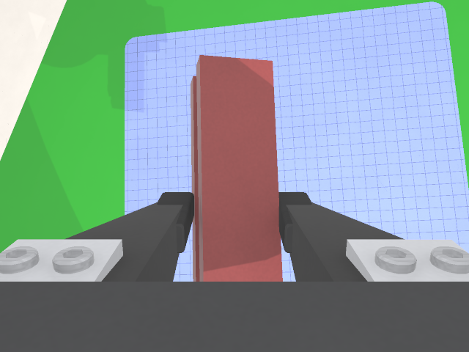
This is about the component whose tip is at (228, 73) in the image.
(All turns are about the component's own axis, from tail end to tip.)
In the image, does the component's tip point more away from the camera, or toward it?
Away
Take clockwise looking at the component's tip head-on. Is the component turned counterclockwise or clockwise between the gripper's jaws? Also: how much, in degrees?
Counterclockwise, 13°
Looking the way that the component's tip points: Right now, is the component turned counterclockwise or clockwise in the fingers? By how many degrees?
Clockwise, 13°
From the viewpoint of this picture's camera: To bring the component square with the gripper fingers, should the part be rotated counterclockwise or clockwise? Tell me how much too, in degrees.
Counterclockwise, 13°
